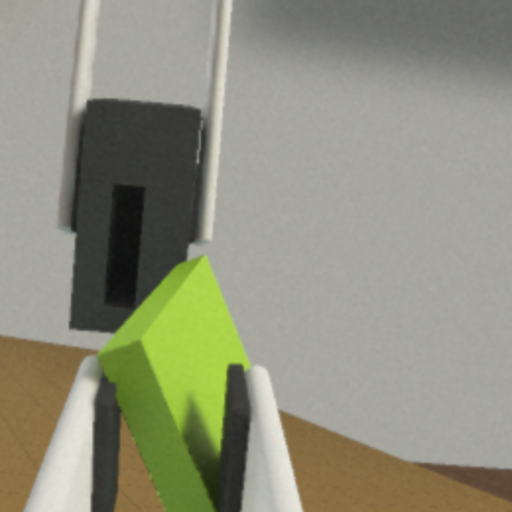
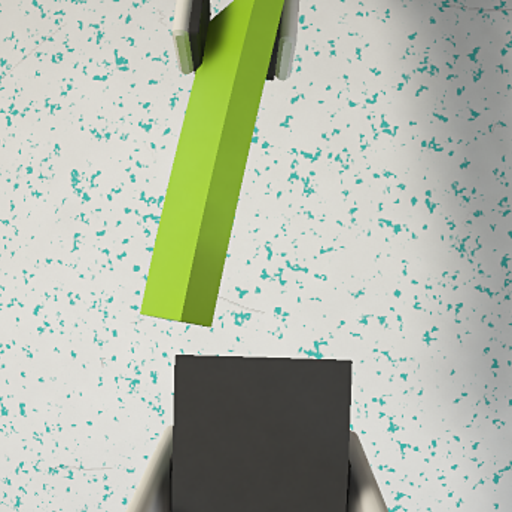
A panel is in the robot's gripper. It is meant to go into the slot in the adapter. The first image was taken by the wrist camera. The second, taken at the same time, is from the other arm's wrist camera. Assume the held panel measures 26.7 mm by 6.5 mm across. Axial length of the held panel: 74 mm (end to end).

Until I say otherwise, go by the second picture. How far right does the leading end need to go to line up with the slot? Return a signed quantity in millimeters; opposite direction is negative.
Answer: 19.9
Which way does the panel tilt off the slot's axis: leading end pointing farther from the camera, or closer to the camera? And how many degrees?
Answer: 2° farther
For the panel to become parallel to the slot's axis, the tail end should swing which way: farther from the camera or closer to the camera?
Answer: farther
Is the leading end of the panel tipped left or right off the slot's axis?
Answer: left
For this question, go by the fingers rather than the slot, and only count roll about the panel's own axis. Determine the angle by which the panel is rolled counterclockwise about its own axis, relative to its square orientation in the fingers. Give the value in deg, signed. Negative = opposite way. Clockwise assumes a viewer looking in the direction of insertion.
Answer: 26
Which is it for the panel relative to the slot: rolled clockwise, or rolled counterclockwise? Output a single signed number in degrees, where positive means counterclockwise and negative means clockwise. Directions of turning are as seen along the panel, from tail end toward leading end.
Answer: 28
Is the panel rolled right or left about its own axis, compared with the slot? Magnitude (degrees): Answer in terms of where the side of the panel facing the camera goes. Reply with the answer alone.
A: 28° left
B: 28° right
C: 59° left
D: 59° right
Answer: B
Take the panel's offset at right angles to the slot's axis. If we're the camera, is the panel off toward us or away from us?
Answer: away from us
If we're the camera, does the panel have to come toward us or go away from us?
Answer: toward us
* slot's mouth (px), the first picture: [124, 247]
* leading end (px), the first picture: [215, 316]
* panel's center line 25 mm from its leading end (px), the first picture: [201, 346]
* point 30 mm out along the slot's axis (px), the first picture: [117, 276]
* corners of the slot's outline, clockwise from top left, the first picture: [113, 183], [145, 186], [134, 308], [103, 306]
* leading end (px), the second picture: [172, 320]
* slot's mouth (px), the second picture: [272, 357]
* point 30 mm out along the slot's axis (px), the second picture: [277, 201]
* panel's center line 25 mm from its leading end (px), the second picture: [197, 204]
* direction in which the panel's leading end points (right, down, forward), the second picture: [-0.20, 0.98, 0.05]
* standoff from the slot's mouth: 7.2 mm
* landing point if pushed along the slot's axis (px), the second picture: [171, 354]
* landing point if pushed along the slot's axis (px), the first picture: [212, 308]
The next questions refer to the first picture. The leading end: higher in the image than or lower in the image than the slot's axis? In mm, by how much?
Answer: 13.9 mm lower
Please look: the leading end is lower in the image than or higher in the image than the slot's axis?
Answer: lower
